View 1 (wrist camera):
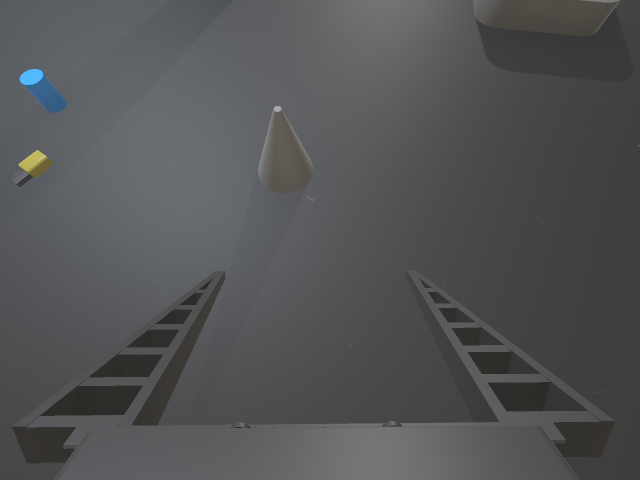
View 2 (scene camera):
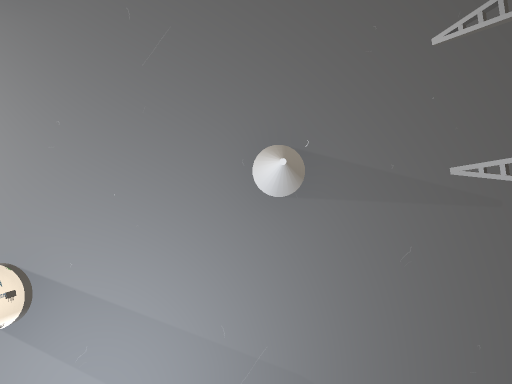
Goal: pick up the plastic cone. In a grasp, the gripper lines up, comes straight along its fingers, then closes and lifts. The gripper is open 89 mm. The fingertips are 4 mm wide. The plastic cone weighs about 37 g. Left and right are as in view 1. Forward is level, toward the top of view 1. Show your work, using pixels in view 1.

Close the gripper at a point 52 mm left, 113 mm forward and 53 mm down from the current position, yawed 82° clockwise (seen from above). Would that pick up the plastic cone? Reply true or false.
Open fingertips: (244, 109) and (252, 204)
Their height above the table: 26 mm
Way in: clear.
Between the pads: nothing. They close 11 mm short of it.
Answer: false
